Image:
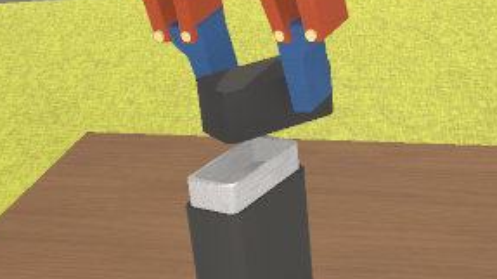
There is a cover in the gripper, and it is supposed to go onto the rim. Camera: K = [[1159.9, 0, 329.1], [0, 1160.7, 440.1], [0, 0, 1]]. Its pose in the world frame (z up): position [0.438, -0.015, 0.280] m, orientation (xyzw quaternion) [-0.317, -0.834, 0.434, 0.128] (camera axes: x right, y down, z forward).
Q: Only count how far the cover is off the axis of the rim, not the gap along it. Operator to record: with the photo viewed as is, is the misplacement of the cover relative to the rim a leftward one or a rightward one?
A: Rightward

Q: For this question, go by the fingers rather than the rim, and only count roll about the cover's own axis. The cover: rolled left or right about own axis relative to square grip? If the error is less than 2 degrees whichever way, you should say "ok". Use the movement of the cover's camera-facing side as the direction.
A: Left

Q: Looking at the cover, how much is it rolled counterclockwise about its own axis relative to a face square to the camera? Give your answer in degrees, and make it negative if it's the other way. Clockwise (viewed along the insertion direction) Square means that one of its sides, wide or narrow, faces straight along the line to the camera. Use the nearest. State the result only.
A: 30

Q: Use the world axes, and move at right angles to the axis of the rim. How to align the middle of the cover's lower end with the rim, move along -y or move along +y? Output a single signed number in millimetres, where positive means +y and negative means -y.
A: 19.4

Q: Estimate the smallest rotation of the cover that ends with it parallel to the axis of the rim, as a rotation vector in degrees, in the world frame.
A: [-1, 0, 0]

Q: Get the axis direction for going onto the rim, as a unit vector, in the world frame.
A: [0.00, 0.00, -1.00]

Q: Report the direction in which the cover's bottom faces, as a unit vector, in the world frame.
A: [0.01, 0.02, -1.00]

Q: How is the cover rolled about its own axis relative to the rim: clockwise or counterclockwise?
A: Clockwise

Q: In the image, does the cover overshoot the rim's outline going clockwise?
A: Yes.

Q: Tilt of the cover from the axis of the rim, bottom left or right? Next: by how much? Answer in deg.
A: 0 degrees

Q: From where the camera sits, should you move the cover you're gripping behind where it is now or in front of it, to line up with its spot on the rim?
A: In front

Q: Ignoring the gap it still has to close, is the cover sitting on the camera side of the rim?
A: No

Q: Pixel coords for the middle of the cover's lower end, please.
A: (268, 121)

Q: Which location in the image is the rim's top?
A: (243, 159)

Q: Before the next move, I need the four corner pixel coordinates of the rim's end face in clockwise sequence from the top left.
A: (184, 179), (254, 133), (299, 140), (231, 188)

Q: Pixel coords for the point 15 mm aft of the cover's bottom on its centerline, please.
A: (265, 87)

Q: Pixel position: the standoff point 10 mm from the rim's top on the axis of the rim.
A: (241, 136)

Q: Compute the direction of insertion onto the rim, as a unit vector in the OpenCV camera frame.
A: [0.06, 0.80, 0.59]

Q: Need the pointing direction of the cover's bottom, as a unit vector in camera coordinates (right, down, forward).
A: [0.07, 0.81, 0.58]

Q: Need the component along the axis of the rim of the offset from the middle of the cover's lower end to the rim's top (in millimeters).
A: 3.3

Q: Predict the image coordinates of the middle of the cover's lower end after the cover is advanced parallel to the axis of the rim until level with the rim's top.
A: (269, 128)

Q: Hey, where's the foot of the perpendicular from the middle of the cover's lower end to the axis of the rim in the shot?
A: (242, 152)

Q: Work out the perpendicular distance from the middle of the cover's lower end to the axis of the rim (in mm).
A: 34.6
